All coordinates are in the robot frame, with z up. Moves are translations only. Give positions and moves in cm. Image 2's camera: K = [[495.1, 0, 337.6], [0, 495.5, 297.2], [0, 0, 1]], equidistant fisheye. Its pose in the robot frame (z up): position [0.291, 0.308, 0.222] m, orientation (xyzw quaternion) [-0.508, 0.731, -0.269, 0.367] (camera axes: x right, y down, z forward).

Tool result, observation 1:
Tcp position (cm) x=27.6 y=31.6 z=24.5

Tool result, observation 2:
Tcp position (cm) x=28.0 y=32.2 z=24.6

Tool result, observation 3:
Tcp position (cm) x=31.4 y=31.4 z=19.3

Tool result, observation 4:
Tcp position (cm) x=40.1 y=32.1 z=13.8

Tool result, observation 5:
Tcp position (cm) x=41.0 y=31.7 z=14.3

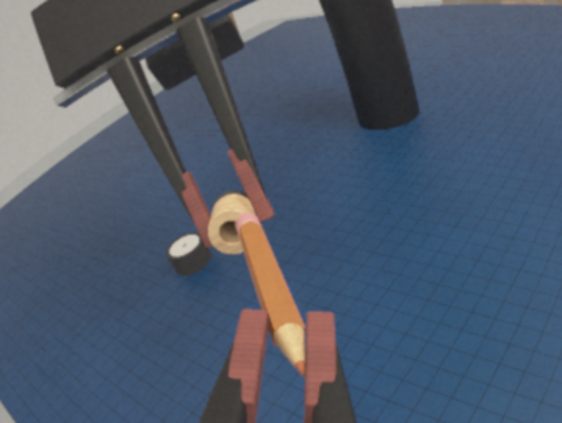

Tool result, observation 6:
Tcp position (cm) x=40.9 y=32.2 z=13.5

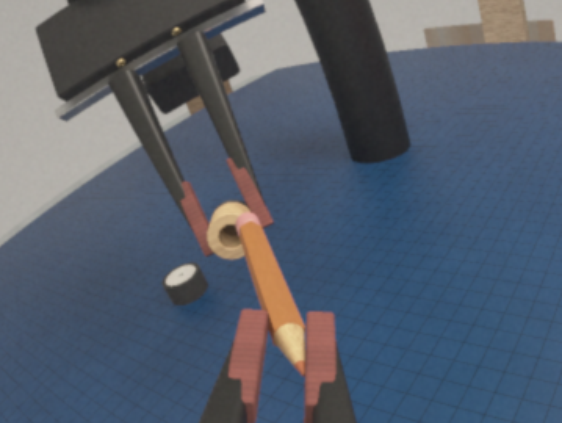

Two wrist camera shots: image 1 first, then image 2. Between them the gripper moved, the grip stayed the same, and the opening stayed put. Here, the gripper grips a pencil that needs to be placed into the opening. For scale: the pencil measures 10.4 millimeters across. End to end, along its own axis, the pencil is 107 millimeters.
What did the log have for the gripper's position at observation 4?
x=40.1 y=32.1 z=13.8
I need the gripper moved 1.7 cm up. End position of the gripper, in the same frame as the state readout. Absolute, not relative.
x=40.9 y=32.2 z=15.2
